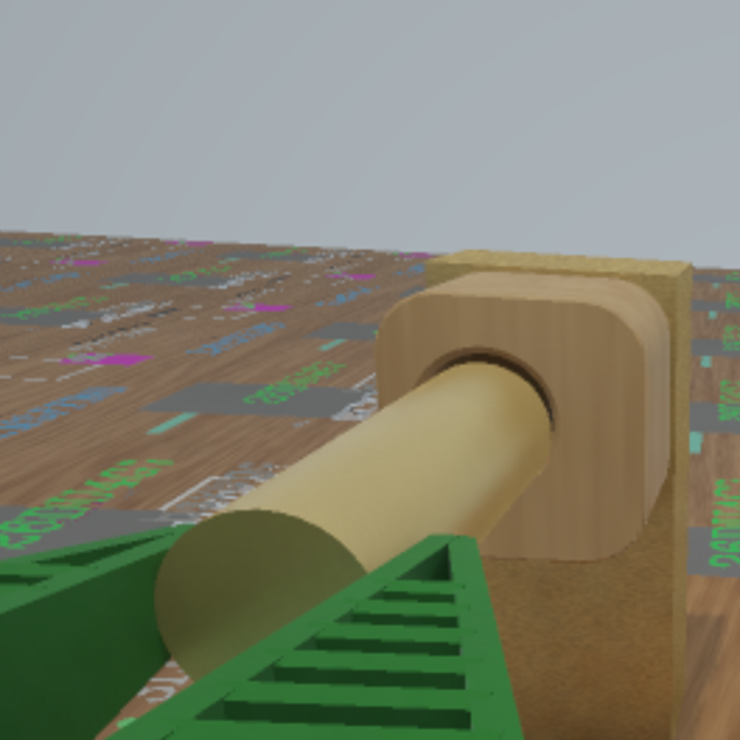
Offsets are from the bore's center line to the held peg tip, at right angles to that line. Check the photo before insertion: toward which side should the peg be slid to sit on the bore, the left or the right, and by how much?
The left, 4.0 mm
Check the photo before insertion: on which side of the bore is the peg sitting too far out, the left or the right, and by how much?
The right, 4.0 mm
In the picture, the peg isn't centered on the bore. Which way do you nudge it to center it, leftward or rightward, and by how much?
Leftward, 4.0 mm
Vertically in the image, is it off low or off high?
High
